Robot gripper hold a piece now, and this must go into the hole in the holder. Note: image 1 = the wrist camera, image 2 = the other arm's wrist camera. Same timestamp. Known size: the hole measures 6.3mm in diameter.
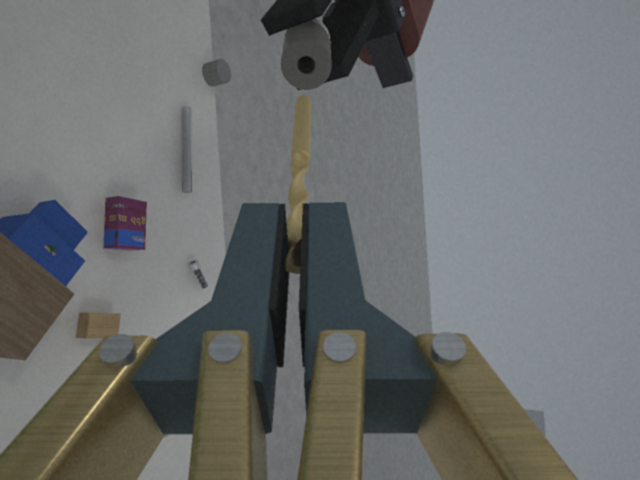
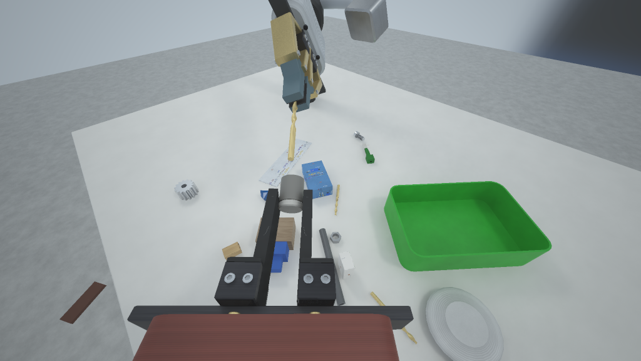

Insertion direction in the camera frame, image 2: [0.00, 0.89, -0.45]
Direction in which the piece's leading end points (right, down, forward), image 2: [-0.01, 0.89, -0.45]
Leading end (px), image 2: [290, 159]
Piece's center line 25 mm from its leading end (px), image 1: [301, 143]
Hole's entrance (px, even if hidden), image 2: [292, 180]
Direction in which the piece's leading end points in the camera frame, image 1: [0.00, -0.69, 0.73]
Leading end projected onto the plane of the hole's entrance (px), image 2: [288, 181]
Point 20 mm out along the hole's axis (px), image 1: [304, 91]
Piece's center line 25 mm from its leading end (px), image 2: [292, 135]
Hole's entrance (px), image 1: [306, 65]
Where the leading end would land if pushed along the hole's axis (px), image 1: [304, 75]
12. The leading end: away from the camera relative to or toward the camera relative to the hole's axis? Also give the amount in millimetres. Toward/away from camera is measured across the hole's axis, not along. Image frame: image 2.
Away, 2.4 mm
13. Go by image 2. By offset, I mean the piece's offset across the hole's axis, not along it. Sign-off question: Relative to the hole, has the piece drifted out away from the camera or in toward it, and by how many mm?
Out away from the camera, 2.4 mm
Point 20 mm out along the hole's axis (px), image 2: [294, 158]
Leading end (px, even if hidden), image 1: [303, 101]
